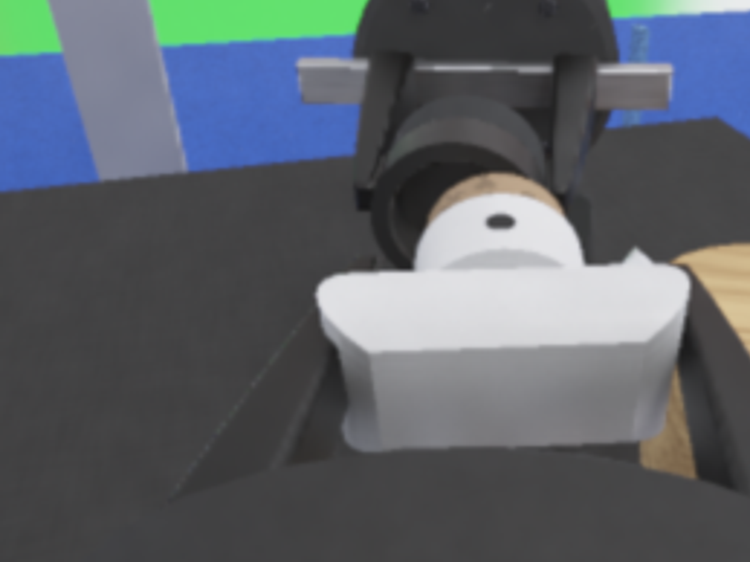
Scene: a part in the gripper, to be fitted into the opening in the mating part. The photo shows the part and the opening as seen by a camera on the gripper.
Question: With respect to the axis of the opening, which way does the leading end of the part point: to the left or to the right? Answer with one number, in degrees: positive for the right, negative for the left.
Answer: -6
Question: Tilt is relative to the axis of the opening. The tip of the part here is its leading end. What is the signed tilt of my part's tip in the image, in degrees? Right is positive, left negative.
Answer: -6°
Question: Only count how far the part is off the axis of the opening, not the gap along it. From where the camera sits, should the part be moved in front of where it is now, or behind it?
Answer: behind
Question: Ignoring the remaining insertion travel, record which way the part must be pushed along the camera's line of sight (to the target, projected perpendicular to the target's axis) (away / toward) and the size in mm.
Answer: Away, 4.9 mm
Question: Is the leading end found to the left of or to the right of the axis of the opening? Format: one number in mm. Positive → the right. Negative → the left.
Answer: +7.7
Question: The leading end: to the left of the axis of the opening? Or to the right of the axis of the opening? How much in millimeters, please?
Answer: 7.7 mm right
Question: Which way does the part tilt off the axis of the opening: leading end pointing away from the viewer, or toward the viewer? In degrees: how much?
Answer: 2 degrees toward
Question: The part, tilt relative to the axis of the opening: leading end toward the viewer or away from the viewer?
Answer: toward
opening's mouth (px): x=457, y=222
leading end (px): x=496, y=231
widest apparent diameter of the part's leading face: 131 px
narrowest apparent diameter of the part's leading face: 109 px
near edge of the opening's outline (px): x=465, y=164
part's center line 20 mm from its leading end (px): x=501, y=299
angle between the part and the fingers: 6 degrees
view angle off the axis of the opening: 31 degrees
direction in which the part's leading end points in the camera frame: [-0.06, -0.59, 0.81]
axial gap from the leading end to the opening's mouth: 9.1 mm
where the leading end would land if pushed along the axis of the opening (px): x=499, y=207
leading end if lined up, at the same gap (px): x=452, y=247
